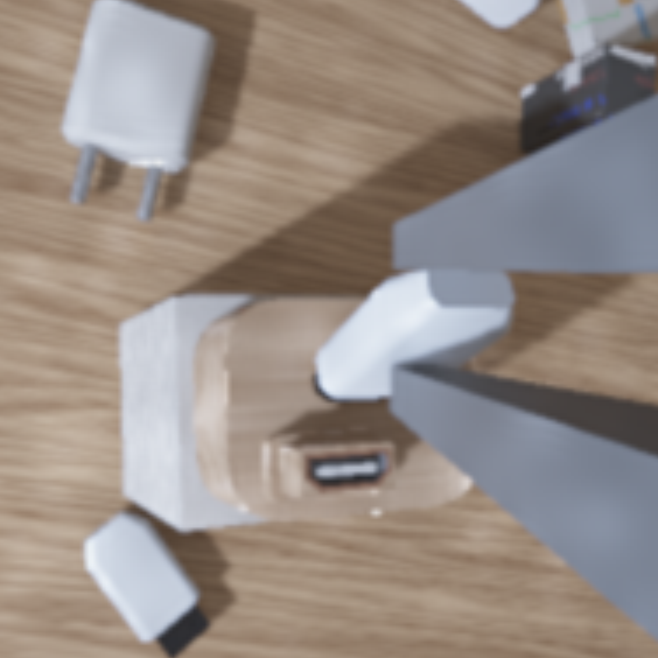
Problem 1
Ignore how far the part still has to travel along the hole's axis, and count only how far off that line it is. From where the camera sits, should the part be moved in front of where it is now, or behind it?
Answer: behind
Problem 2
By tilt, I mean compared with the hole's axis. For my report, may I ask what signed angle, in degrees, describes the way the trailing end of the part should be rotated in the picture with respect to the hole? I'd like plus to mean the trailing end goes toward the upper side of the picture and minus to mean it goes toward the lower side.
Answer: -18°
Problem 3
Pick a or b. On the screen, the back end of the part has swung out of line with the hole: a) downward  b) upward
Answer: b
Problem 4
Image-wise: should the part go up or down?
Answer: Down
